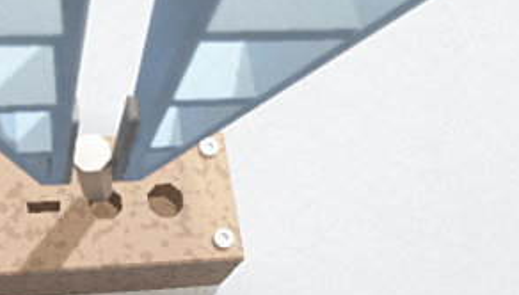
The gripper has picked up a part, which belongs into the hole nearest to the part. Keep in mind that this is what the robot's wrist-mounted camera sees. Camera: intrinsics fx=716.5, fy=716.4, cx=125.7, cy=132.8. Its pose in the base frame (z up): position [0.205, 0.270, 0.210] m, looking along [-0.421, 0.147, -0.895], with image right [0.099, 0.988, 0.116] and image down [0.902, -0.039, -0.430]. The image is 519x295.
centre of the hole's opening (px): [105, 203]
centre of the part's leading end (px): [97, 187]
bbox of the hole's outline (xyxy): [88, 187, 122, 219]
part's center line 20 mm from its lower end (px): [94, 169]
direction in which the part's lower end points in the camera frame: [0.00, 0.28, 0.96]
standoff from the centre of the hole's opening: 6 mm
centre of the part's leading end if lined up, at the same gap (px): [107, 195]
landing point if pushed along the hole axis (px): [95, 195]
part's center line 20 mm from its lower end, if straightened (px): [104, 156]

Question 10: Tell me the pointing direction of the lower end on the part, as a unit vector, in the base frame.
[-0.15, 0.13, -0.98]

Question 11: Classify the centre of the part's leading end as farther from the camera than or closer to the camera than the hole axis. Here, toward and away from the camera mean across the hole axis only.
farther

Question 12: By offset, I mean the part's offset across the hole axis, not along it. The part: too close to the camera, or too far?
Too far

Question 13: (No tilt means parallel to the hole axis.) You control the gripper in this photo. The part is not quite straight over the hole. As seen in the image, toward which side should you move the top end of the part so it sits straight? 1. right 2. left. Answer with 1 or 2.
1

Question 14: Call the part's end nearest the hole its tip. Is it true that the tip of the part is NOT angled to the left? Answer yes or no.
yes

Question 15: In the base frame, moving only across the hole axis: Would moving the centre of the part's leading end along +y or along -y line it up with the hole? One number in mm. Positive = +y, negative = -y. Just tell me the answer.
2

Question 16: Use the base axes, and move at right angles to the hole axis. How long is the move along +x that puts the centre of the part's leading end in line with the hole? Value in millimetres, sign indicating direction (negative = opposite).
2

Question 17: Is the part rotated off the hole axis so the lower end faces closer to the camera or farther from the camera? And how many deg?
10.5 degrees farther

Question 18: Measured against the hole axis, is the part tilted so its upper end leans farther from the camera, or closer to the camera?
closer

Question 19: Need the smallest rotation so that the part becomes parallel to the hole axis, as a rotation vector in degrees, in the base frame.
[-8, -9, 0]
